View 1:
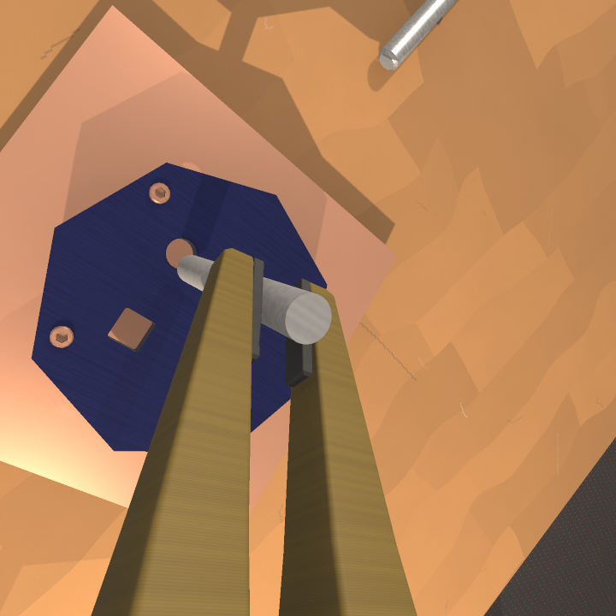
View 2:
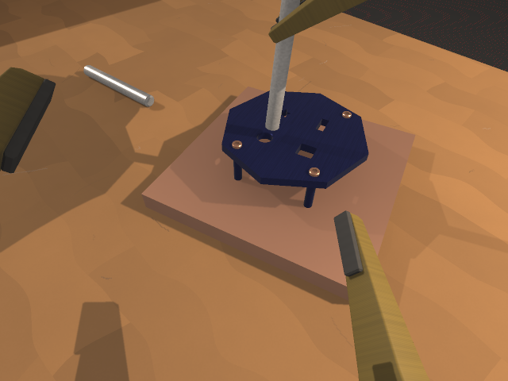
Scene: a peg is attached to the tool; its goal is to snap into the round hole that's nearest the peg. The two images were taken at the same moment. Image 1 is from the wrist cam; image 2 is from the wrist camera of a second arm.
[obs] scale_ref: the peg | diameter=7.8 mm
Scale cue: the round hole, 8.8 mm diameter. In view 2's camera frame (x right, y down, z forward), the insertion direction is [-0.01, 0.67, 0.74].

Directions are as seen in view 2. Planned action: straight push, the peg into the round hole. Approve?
No. Tilt the peg's rear end 4 deg to the left, pivoting on its tip. Move the peg 3.8 mm to the left and 1.7 mm nearer to the camera. Then guide it straight in.
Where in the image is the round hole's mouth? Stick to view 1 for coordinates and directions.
[182, 254]
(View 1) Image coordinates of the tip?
[191, 269]
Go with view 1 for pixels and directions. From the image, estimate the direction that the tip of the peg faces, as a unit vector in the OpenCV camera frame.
[-0.46, -0.18, 0.87]
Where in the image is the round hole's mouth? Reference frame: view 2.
[264, 136]
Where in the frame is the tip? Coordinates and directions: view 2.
[272, 126]
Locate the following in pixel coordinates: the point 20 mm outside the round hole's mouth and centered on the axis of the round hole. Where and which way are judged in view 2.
[266, 107]
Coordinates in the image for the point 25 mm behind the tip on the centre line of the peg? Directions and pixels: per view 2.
[278, 86]
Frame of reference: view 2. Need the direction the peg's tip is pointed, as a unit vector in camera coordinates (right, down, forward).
[-0.07, 0.67, 0.74]
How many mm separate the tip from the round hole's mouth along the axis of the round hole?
6.5 mm
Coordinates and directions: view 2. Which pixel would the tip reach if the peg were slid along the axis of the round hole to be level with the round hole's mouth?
[271, 135]
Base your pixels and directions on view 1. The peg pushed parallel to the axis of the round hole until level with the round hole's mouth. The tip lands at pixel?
[185, 268]
